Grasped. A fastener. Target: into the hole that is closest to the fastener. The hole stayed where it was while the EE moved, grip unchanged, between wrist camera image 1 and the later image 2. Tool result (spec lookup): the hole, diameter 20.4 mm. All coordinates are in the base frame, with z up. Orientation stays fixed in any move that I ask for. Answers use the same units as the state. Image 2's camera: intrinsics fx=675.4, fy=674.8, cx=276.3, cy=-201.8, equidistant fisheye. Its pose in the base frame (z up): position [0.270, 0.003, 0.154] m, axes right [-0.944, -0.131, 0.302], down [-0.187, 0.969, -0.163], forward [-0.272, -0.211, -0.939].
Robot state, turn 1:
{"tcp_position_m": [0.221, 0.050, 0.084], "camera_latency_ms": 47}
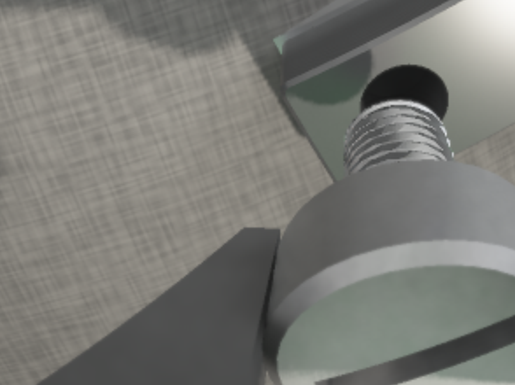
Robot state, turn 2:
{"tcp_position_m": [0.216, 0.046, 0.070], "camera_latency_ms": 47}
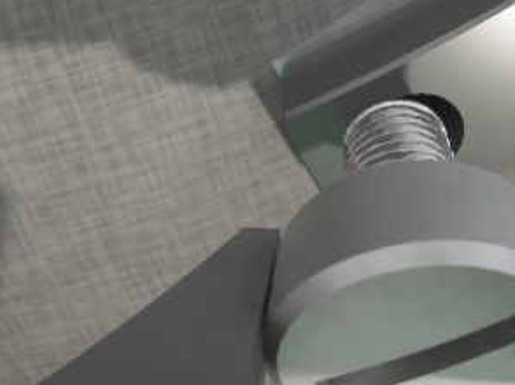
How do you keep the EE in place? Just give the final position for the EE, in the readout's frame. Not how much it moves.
[0.216, 0.046, 0.070]
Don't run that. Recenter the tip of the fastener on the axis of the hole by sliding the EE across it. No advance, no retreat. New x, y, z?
[0.210, 0.049, 0.071]
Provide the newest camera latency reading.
47 ms
